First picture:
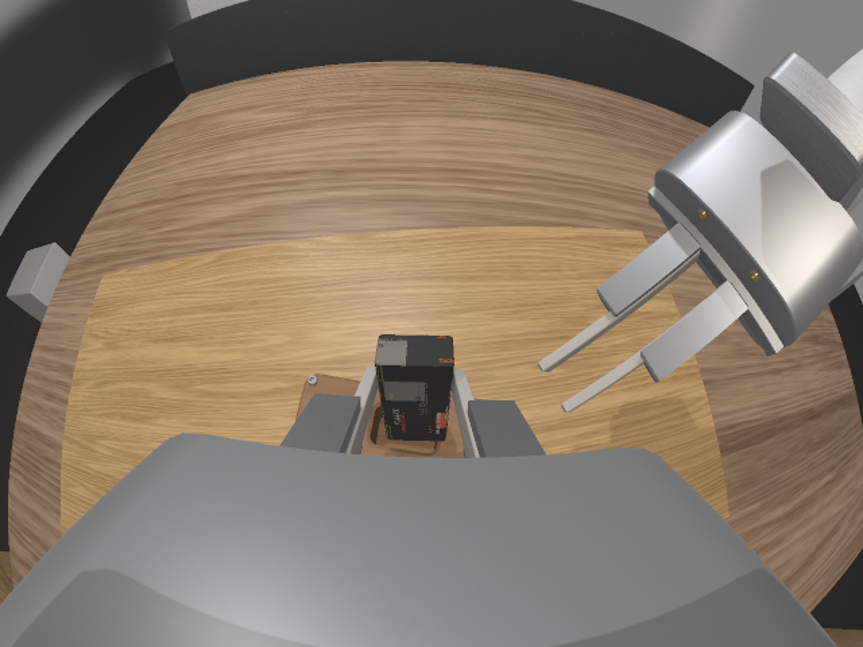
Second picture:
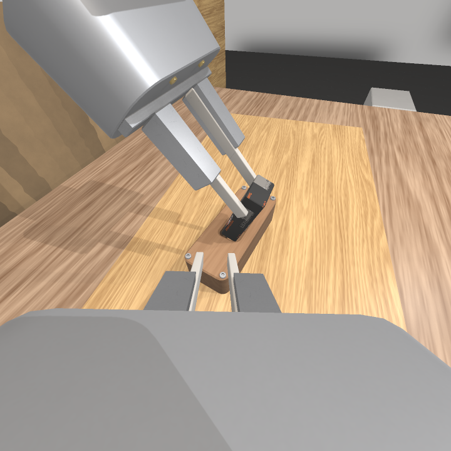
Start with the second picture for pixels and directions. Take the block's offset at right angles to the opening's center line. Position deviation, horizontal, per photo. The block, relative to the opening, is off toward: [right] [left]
Left
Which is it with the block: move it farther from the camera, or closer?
Move it farther from the camera, 6.3 mm.
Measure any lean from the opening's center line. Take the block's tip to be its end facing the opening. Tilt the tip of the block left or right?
Right
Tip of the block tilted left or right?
Left
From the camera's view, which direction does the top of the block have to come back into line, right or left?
Left
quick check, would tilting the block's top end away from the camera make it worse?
no
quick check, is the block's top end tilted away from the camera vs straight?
no
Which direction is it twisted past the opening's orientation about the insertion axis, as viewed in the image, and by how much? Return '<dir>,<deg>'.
counterclockwise,7
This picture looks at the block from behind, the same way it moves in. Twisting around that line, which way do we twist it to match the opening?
Clockwise.
